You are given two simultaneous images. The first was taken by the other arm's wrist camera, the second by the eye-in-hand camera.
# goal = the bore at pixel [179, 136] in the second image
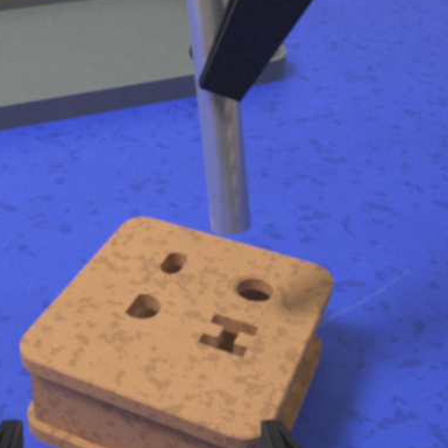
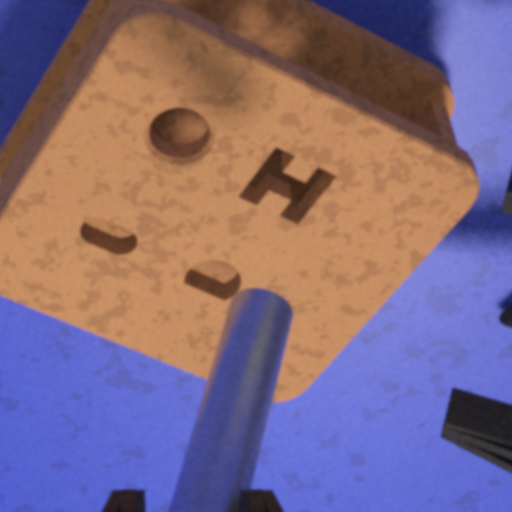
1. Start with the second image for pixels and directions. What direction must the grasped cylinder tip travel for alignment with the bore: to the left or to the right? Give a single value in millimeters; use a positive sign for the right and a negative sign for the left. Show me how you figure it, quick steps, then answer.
Tip at (261, 309), bore at (179, 136)
Gap along the axis ≈ 24.6 mm
Pushed straight in, it lands at (253, 188)
Its miss has a component of 72.8 px to the right
Scale that way ≈ 7.22 px/mm
Offset = 72.8 / 7.22 = 10.1 mm
Answer: -10.1
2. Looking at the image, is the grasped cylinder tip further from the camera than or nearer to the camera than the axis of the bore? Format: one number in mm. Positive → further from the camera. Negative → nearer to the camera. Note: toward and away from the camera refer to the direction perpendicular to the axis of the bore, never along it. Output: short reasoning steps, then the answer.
The second image: tip at (261, 309), bore at (179, 136)
The first image: tip at (231, 227), bore at (255, 287)
Let g be the gap along the axis, d the offset away from the second image's camera, and s the offset to the right in the second image
s ≈ 10.1 mm
In the second image it looks 21.5 mm out along the axis: 0.58 g + 0.81 d - 0.04 s = 21.5
In the first image it looks 11.3 mm out along the axis: 0.78 g - 0.18 d - 0.6 s = 11.3
Solving: g = 24.5 mm, d = 9.5 mm
Answer: 9.5
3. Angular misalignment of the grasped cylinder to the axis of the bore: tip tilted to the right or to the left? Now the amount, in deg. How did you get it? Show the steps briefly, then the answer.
Tip at (261, 309)
20 mm back along its center line: (225, 442)
If it were straight, that would be at (269, 433)
The difference has a component of 44.1 px to the left
At about 8.9 px/mm, that's 44.1 / 8.9 = 5.0 mm
Its tail end leans asin(5.0 / 20) = 14° that way, so its tip points to the right
Answer: right, 14°
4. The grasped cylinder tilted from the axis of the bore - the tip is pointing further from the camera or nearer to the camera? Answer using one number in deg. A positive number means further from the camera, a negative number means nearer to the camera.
-7
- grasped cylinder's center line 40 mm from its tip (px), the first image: (211, 24)
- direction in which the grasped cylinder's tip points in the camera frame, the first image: [0.13, 0.93, 0.33]
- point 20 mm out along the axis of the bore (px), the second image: (178, 229)
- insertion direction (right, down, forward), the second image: [0.00, -0.58, 0.82]
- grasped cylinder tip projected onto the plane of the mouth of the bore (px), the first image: (223, 319)
